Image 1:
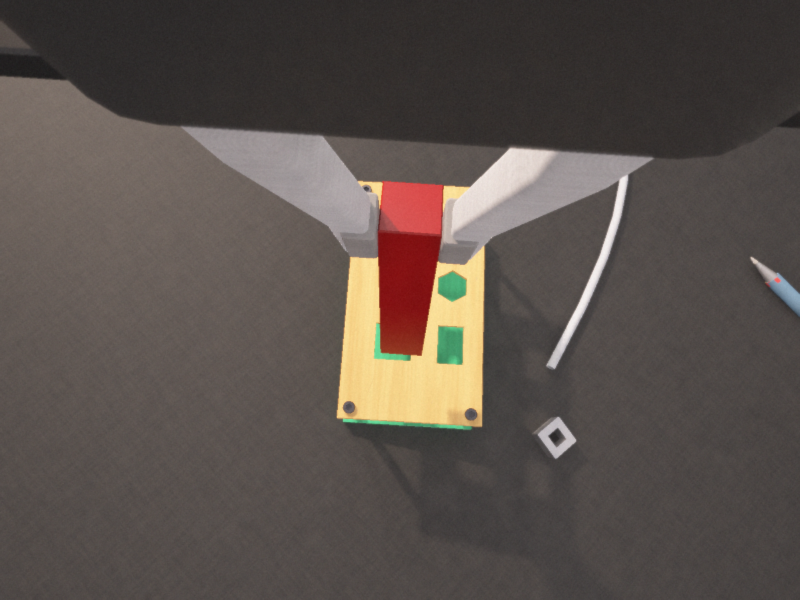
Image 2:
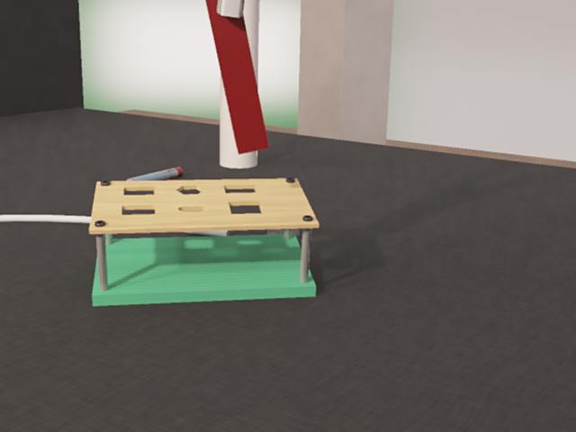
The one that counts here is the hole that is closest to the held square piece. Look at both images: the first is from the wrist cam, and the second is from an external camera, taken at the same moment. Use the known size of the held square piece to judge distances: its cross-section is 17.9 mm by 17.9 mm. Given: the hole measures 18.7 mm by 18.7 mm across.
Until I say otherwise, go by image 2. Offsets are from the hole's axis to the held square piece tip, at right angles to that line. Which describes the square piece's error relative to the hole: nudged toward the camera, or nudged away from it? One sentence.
It's nudged away from the camera.
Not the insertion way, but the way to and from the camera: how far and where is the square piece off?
4.8 mm too far from the camera
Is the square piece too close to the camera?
No.
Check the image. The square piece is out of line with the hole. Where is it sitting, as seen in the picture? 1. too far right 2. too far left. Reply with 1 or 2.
1
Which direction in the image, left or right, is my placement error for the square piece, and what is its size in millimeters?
Right, 2.9 mm
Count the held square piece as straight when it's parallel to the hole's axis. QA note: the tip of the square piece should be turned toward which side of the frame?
Left
